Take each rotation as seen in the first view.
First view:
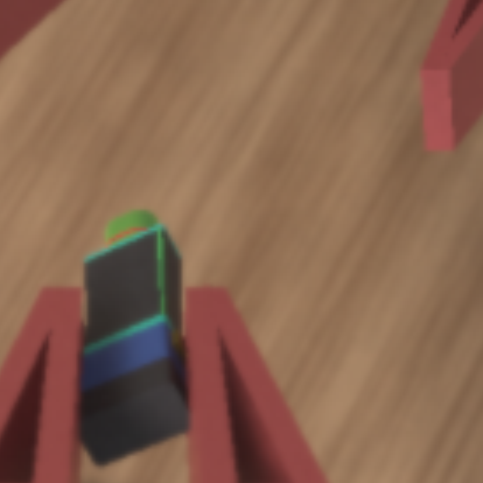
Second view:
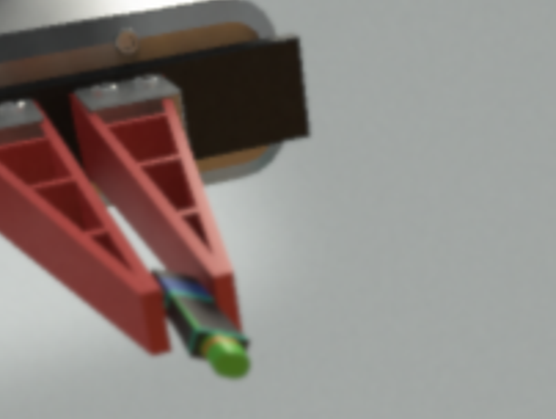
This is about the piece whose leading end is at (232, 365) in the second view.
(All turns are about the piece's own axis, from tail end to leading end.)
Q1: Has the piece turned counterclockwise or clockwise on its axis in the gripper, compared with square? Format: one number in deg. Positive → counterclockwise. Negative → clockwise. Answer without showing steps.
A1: +26
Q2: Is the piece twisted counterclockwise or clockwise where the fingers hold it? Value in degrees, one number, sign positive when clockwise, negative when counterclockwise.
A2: -26
